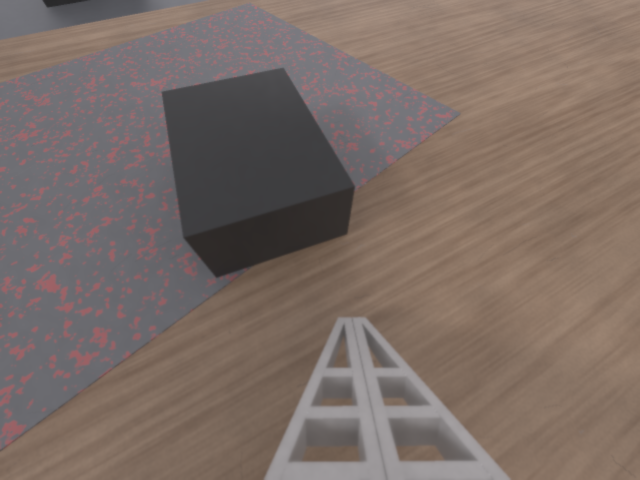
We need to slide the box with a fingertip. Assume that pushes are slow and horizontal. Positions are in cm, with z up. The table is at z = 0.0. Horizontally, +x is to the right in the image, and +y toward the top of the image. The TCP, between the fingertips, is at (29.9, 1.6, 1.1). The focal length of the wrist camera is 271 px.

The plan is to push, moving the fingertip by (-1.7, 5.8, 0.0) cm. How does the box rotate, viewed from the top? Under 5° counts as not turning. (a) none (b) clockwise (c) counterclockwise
c

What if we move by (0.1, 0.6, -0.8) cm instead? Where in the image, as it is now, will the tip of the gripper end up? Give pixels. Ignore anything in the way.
(350, 311)

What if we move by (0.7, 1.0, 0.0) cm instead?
(371, 293)

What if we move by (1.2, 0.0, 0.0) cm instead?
(389, 323)

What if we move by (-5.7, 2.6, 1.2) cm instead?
(174, 231)
